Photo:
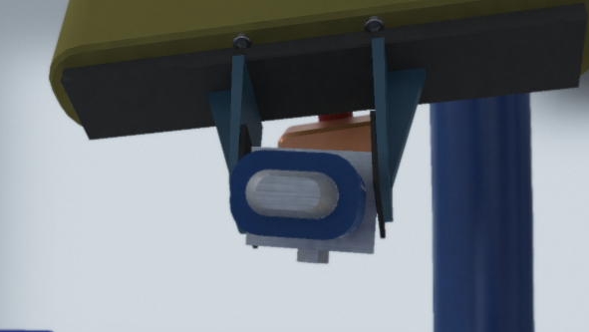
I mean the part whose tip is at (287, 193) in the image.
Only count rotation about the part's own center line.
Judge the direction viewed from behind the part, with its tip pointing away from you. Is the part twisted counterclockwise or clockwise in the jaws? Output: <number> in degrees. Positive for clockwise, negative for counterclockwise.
-8
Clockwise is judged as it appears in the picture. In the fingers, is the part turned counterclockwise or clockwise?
clockwise
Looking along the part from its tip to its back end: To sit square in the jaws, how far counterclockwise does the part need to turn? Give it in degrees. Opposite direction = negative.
8
